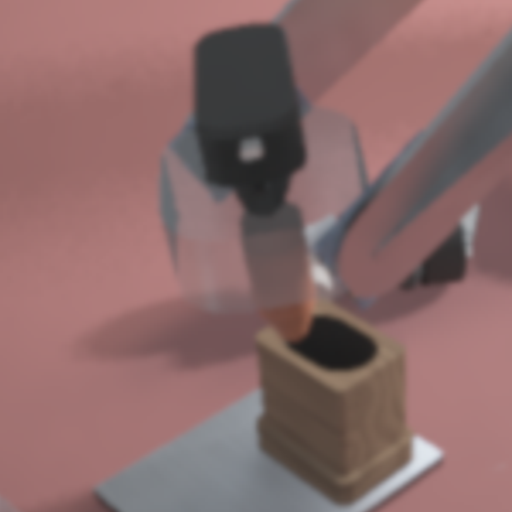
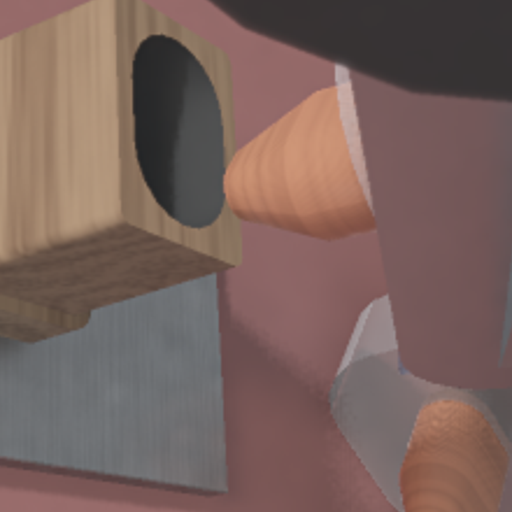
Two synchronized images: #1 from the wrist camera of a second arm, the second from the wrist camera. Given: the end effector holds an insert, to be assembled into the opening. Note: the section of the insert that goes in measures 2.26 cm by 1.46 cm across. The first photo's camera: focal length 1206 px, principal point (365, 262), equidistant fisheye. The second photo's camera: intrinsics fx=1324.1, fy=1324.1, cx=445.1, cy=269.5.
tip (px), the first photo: (291, 327)
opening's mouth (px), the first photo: (330, 342)
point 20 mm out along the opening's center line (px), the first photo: (327, 274)
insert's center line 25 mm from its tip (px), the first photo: (275, 244)
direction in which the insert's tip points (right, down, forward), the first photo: [0.11, 0.79, 0.60]
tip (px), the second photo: (243, 184)
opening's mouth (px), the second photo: (180, 130)
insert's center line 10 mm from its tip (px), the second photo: (313, 167)
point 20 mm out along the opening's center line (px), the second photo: (312, 82)
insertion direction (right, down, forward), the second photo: [-0.87, 0.24, 0.42]
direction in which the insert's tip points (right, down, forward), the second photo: [-0.92, 0.19, 0.34]
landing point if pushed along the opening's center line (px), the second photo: (214, 194)
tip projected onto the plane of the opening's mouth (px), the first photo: (292, 342)
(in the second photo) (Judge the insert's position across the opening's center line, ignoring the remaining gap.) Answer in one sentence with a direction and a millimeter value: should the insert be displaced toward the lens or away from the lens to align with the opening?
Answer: It should be displaced 2 mm toward the lens.
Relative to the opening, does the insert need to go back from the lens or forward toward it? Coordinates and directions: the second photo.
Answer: Forward toward the lens, 2 mm.
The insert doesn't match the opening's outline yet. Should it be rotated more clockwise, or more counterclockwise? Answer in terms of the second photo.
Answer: It should be rotated more counterclockwise.
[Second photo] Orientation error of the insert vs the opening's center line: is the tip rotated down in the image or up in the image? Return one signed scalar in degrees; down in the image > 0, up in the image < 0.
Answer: -4
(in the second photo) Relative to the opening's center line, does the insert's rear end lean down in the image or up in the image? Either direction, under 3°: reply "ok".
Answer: down
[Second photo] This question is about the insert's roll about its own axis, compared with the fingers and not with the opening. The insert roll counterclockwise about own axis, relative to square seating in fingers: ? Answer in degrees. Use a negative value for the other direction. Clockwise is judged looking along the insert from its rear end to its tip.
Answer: -31
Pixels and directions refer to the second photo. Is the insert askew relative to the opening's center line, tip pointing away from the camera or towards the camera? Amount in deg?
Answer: 5° towards
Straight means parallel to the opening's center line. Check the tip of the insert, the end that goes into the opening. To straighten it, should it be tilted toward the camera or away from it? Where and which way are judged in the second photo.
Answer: Away from it
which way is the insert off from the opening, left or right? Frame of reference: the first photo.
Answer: left
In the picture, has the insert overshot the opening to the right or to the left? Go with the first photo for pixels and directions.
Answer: It has overshot to the left.
